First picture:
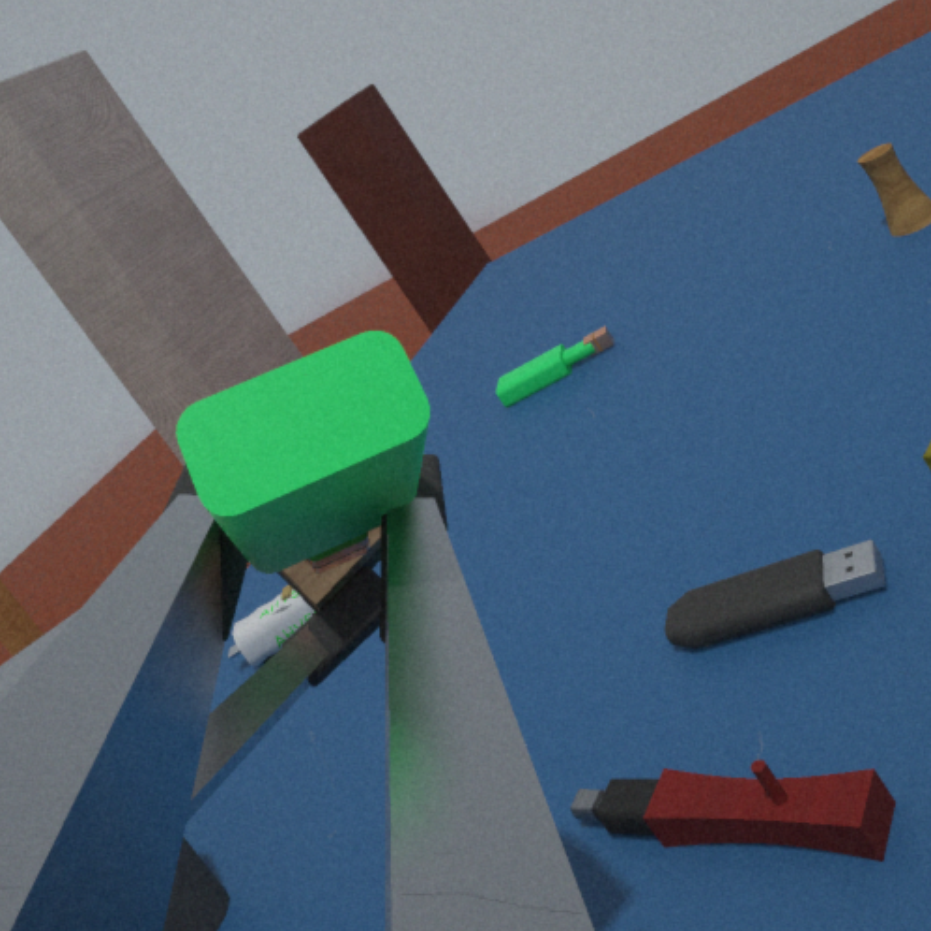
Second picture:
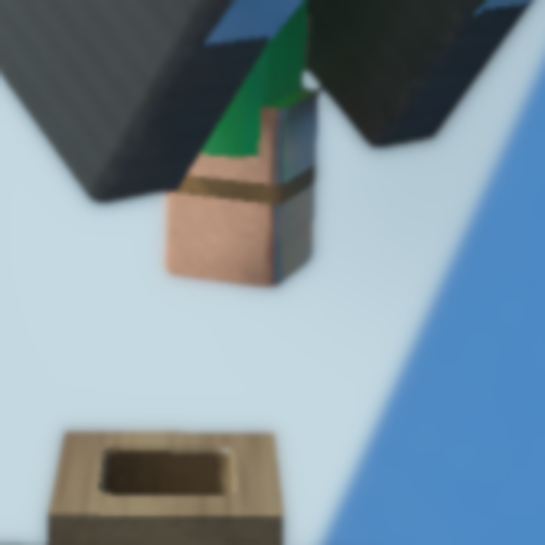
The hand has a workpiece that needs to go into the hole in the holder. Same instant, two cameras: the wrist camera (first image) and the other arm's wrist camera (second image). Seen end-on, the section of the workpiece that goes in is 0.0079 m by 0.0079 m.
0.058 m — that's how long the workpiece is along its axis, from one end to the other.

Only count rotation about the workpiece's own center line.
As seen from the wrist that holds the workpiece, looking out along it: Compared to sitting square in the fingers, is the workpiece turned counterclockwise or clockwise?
Counterclockwise
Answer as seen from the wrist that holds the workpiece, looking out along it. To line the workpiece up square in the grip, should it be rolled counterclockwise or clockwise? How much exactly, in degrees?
24.6° clockwise
